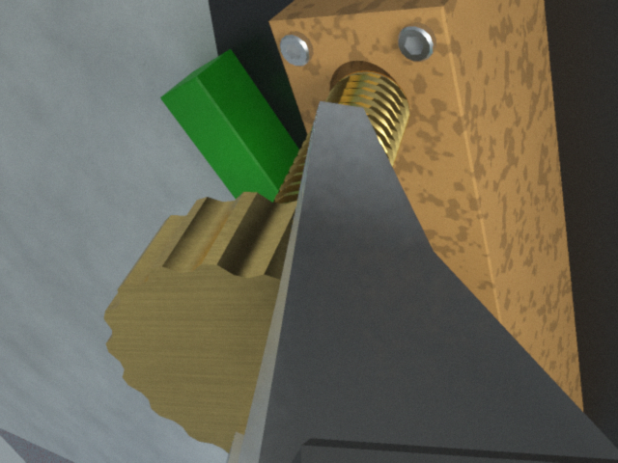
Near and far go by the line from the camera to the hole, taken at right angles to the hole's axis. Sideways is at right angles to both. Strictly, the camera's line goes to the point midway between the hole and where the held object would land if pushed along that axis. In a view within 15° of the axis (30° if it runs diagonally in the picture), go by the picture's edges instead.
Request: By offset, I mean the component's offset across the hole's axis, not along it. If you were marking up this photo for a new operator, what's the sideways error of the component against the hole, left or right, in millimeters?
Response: Right, 1 mm
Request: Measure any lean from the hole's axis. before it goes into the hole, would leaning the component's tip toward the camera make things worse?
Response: no
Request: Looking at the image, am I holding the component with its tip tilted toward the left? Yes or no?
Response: Yes
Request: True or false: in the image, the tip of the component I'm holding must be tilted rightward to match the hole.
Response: True
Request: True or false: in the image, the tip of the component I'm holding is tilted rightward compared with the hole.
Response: False
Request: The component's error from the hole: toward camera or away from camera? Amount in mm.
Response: Toward camera, 2 mm.
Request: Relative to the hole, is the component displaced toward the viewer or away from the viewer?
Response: Toward the viewer
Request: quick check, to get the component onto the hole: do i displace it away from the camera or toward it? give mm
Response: away from the camera, 2 mm
